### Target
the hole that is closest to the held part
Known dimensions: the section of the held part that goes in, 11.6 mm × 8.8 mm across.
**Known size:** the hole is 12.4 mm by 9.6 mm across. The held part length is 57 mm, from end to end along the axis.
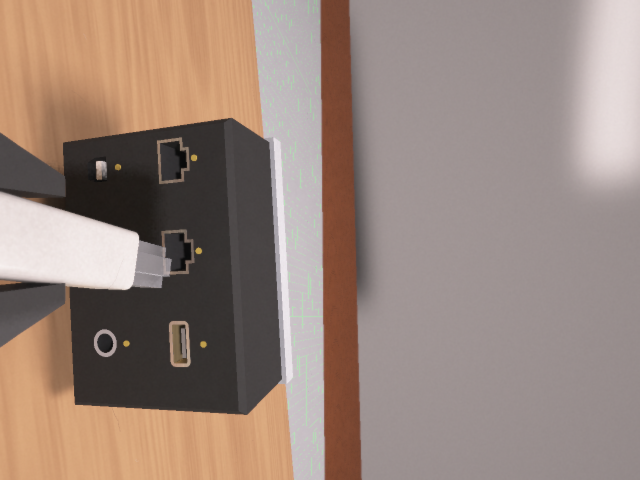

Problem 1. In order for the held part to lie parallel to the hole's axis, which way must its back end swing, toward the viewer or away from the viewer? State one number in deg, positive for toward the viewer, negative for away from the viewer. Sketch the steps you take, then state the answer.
If it were straight, the held part would be seen about 38° from end-on
It's seen about 38° from end-on
Its back end leans 38 - 38 = 0°
So: 0
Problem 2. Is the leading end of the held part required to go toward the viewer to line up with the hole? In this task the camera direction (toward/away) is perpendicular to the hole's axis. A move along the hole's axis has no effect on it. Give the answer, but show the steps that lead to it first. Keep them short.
Leading end at x=154, y=267, hole at x=175, y=252
Gap along the axis ≈ 13.1 mm
Pushed straight in, it lands at x=181, y=264
Its miss has a component of 5.2 px toward the viewer
Scale that way ≈ 2.73 px/mm
Offset = 5.2 / 2.73 = 1.9 mm
So: No
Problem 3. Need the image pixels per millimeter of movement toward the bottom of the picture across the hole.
3.1
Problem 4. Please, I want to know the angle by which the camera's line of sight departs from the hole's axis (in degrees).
35°
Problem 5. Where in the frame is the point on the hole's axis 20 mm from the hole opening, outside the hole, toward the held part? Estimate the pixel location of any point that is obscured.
x=130, y=254
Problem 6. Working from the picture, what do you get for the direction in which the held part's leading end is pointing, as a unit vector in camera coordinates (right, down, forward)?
[0.24, 0.19, 0.95]
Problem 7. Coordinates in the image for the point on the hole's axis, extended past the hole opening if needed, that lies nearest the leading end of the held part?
x=147, y=253
